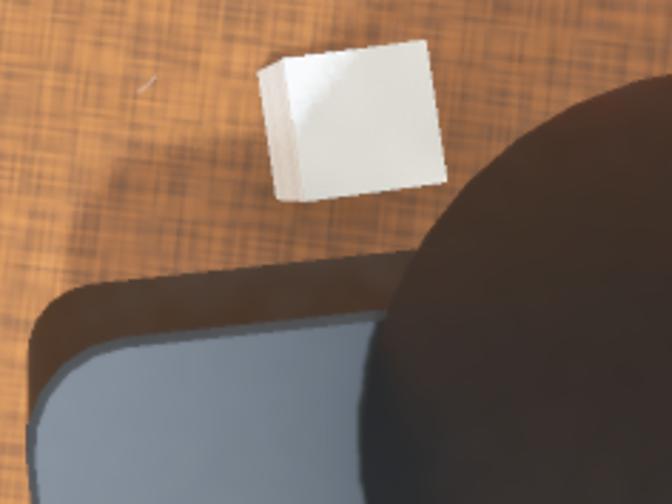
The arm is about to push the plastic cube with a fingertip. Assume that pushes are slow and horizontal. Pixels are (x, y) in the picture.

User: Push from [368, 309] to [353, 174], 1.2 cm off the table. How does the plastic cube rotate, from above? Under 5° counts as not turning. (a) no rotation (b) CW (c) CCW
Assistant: a
